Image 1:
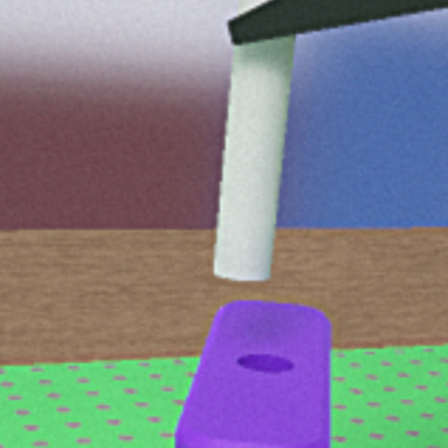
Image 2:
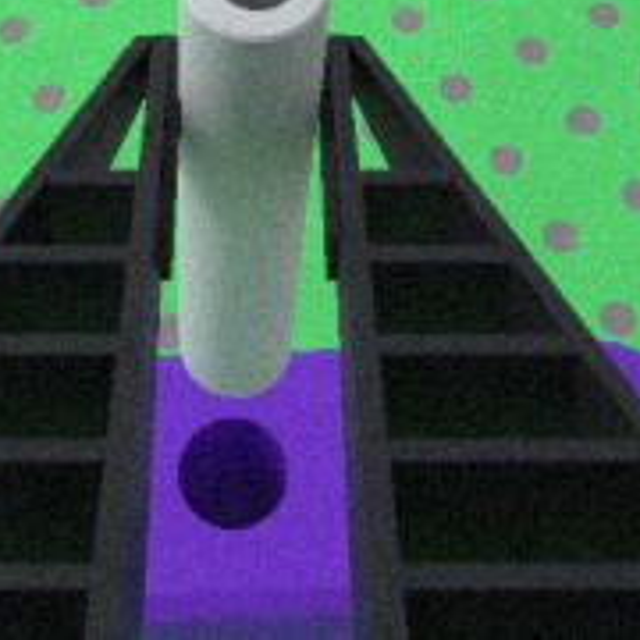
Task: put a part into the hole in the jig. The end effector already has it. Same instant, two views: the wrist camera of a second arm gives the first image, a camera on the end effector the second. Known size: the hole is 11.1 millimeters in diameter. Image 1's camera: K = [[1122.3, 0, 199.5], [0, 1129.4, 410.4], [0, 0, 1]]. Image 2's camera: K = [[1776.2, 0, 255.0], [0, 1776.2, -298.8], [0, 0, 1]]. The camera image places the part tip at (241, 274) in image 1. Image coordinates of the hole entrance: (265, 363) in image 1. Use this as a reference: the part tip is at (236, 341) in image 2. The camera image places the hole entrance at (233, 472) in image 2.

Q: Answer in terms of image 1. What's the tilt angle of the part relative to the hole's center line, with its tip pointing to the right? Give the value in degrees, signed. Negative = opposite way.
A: -1
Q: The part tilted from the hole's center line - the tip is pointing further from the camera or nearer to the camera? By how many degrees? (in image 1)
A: nearer, 2°
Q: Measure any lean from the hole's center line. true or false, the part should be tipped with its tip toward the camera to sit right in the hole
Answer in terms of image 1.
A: false
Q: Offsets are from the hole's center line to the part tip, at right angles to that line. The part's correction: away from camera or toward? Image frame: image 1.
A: Toward the camera.
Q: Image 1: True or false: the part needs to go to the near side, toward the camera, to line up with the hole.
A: True
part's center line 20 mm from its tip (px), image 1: (252, 166)
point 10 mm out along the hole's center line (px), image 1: (270, 313)
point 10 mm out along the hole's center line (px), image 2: (232, 433)
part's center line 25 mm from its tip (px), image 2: (242, 221)
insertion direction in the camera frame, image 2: [0.00, 0.69, 0.73]
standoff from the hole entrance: 17 mm
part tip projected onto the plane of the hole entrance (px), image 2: (237, 411)
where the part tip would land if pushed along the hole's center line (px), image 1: (234, 359)
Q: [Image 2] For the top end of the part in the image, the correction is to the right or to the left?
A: left
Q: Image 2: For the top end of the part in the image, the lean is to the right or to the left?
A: right
